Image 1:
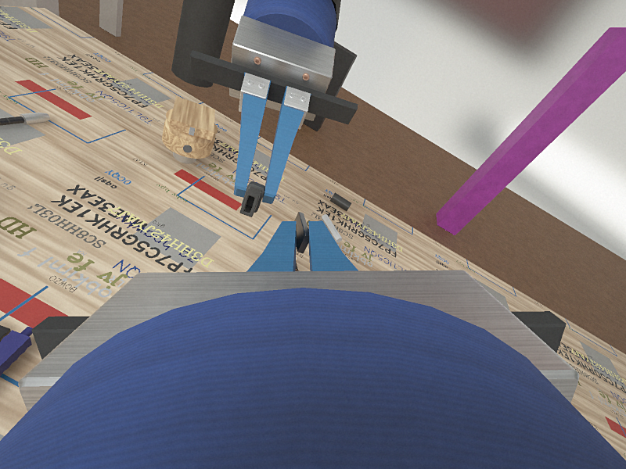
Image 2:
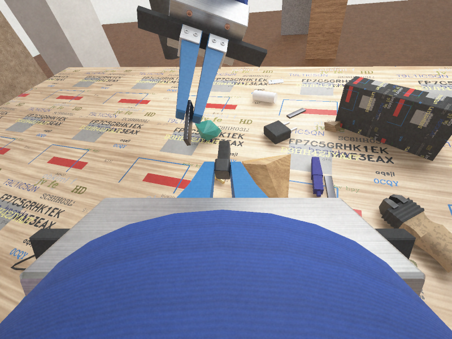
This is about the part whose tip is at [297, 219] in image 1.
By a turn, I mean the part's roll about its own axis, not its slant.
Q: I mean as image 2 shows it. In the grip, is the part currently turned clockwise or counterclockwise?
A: counterclockwise
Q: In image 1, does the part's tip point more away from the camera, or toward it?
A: away
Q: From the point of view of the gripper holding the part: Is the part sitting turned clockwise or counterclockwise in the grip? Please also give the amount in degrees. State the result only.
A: 26° clockwise
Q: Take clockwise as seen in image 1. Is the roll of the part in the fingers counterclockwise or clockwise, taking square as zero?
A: clockwise
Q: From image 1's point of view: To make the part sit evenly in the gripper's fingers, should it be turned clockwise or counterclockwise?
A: counterclockwise
